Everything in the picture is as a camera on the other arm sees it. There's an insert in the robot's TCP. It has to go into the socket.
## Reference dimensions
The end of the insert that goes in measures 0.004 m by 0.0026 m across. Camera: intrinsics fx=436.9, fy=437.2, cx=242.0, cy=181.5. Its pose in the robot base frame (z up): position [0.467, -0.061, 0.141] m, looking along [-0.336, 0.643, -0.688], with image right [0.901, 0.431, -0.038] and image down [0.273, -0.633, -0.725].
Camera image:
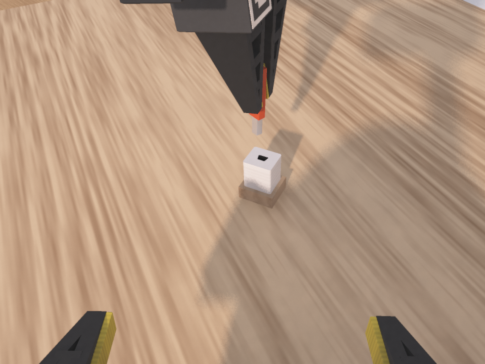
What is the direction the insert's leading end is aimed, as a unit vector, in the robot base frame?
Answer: [-0.03, -0.01, -1.00]
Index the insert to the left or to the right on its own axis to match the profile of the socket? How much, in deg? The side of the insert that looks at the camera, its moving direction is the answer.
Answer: Unclear from this view: somewhere between 2 degrees right and 38 degrees right. A closer look or another angle would help.
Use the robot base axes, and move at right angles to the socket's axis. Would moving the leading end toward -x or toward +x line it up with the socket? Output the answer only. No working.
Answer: +x
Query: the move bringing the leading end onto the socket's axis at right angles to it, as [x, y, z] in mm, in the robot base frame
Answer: [3.5, -2.6, 0.0]
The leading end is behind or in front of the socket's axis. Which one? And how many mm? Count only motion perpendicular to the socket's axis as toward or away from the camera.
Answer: 3.8 mm behind
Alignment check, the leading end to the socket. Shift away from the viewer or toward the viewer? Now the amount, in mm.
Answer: 3.8 mm toward
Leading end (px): (256, 132)
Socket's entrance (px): (262, 158)
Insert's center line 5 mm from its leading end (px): (256, 122)
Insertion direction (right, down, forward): [0.04, 0.72, 0.69]
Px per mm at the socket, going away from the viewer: 1.6
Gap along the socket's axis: 10.0 mm
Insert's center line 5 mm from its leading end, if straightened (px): (256, 122)
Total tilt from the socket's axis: 2 degrees
